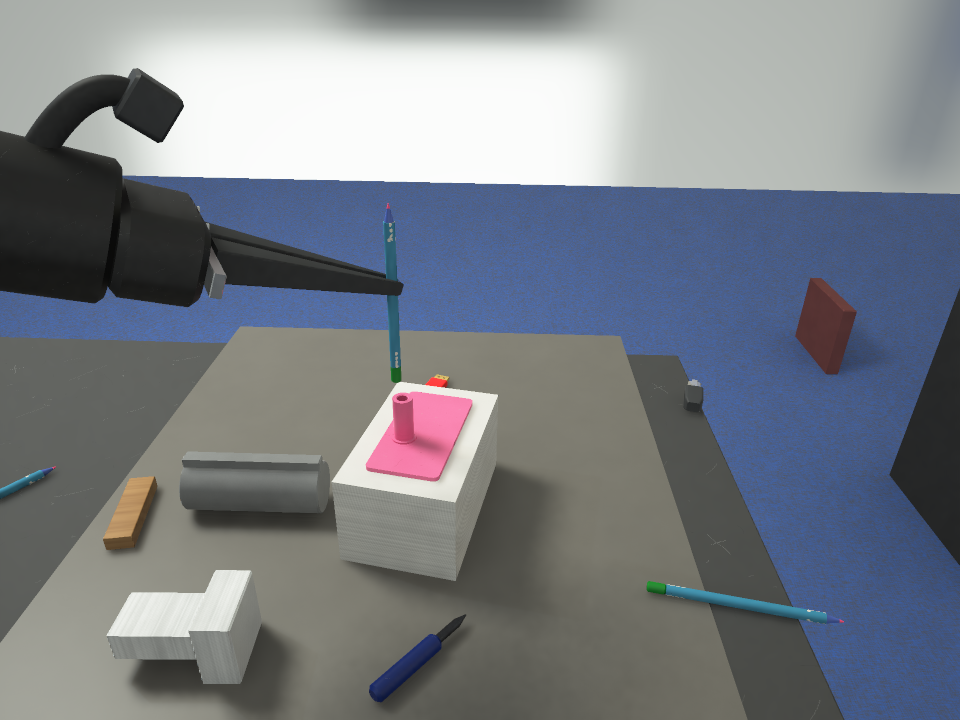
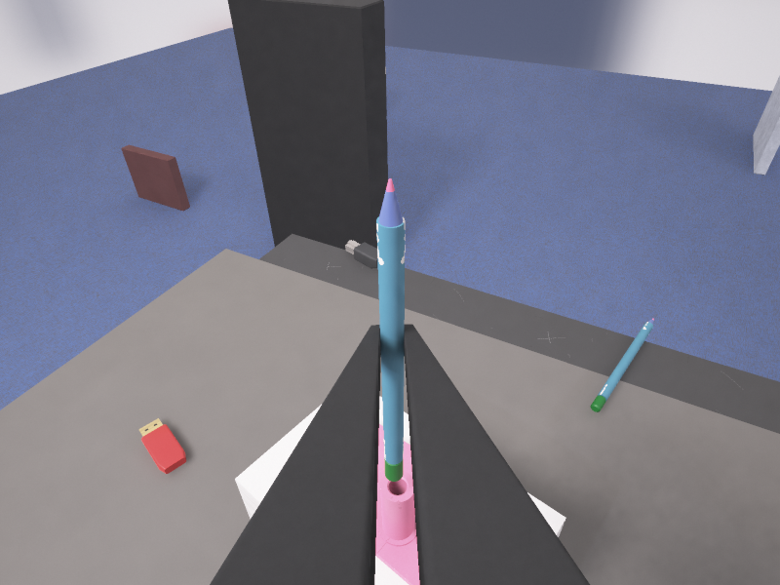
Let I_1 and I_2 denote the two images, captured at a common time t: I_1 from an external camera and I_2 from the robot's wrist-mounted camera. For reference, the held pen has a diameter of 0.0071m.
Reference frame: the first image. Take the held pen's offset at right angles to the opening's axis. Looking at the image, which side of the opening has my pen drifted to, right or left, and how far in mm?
Left, 3.5 mm

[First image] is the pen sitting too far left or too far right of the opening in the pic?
too far left

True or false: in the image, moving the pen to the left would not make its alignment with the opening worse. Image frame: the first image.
False
